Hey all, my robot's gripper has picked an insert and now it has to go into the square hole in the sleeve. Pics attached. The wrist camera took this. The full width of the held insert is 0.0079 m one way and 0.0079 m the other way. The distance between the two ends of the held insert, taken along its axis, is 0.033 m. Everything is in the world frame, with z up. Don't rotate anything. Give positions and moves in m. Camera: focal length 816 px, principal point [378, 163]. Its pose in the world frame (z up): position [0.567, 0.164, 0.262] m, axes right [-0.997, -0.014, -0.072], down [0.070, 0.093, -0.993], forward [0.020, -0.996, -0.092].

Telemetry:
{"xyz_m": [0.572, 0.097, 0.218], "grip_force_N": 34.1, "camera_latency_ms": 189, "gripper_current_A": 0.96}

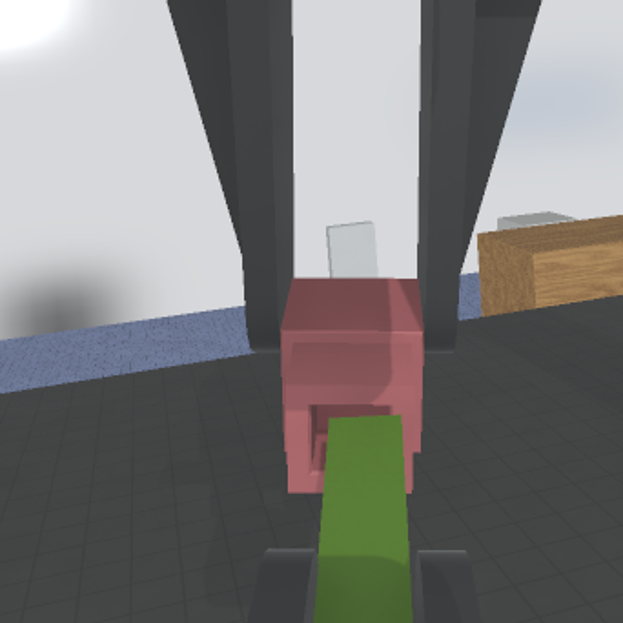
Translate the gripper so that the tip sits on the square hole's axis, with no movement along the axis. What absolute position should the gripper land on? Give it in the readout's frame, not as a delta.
[0.574, 0.097, 0.218]
